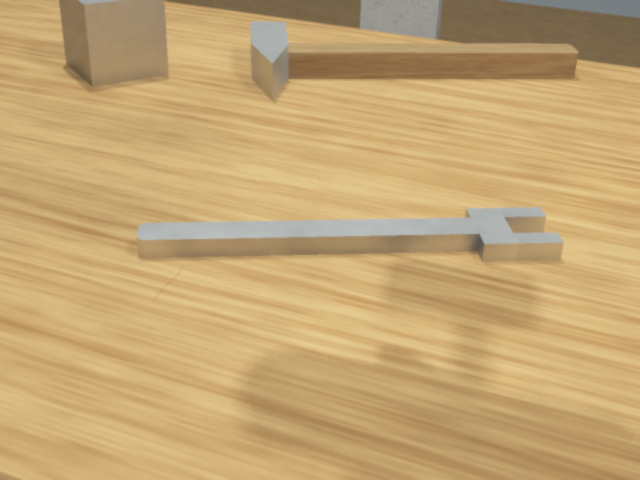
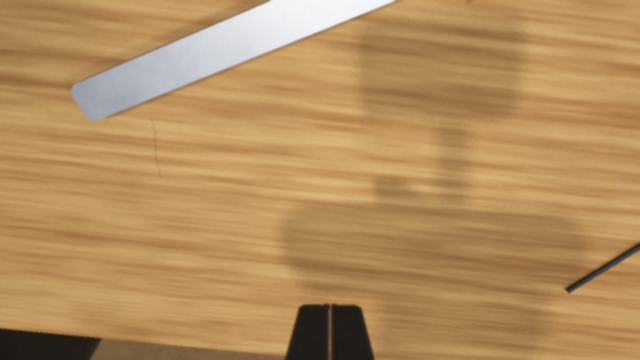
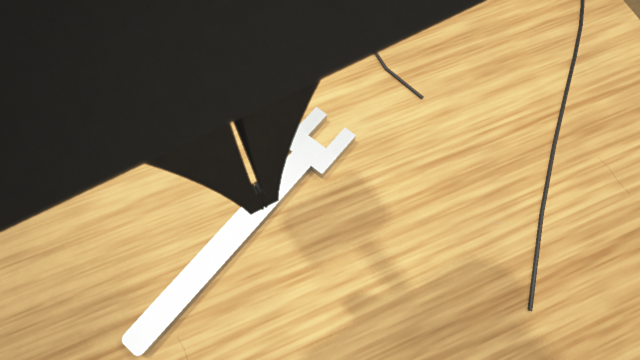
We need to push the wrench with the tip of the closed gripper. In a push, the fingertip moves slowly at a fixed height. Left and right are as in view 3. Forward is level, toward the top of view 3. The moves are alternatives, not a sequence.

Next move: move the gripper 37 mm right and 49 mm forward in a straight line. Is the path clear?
Yes

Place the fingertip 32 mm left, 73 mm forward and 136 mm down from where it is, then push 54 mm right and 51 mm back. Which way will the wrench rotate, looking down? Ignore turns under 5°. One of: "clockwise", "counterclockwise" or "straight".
clockwise

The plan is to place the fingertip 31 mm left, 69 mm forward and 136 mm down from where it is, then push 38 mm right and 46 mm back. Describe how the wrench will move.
It slides, and turns clockwise by about 25° (seen from above).

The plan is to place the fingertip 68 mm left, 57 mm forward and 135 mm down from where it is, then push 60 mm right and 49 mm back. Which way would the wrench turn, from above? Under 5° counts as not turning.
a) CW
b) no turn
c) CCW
c

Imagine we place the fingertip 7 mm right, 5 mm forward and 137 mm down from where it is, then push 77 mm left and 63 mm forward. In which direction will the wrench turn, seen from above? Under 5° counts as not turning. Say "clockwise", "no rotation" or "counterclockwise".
clockwise

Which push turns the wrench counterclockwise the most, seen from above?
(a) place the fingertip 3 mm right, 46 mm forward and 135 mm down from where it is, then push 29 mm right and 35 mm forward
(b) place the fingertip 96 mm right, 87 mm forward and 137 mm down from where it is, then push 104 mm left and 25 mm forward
(b)

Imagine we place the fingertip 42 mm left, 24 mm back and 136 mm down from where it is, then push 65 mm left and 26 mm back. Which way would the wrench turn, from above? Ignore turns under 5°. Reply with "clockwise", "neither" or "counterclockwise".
clockwise

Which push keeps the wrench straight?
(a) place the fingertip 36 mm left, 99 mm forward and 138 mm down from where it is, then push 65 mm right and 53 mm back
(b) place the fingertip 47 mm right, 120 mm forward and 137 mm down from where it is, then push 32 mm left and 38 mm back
(b)

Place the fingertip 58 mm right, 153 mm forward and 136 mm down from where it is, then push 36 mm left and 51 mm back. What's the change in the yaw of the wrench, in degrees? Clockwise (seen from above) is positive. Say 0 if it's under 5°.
0

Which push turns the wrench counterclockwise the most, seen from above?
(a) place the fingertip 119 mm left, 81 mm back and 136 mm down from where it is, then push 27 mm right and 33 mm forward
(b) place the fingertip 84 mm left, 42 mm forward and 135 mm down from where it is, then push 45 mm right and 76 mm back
(b)

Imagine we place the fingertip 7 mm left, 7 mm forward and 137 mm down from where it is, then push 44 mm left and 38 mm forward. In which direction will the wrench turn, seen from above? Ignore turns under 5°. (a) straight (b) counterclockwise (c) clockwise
c
